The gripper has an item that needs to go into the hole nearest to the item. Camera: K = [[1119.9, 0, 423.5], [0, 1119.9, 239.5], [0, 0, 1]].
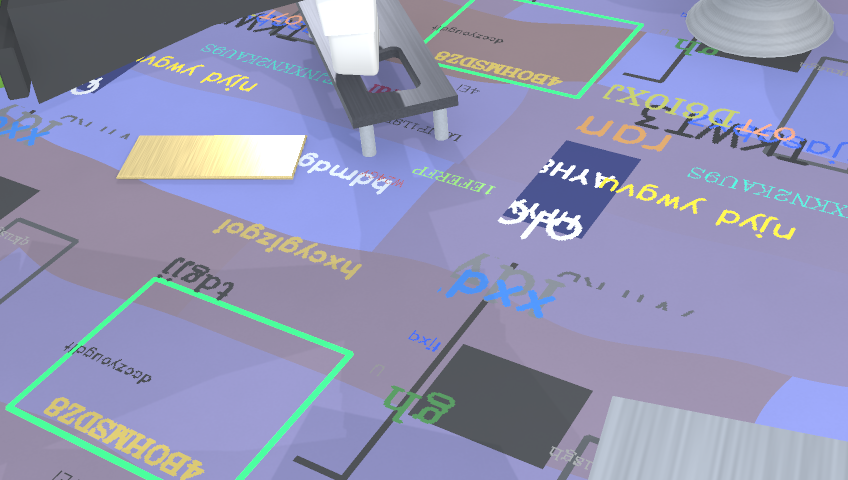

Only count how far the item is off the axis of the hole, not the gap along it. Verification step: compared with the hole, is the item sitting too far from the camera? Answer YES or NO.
YES
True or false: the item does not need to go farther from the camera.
True
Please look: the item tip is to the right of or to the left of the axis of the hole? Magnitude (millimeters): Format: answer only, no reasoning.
9 mm left
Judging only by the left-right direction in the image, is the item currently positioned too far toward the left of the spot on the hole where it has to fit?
Yes
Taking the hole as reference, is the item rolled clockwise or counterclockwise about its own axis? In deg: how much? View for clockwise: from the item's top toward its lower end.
16 degrees clockwise
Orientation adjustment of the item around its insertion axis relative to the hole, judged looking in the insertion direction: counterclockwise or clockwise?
counterclockwise
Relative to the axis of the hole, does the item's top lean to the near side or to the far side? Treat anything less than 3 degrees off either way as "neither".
Near side
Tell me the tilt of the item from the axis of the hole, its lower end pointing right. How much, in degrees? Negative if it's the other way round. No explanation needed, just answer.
0
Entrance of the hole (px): [384, 70]
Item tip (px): [357, 54]
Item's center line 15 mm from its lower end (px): [352, 19]
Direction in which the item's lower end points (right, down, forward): [0.08, 0.72, 0.69]
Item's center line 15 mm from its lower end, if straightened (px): [352, 17]
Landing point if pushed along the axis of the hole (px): [357, 58]
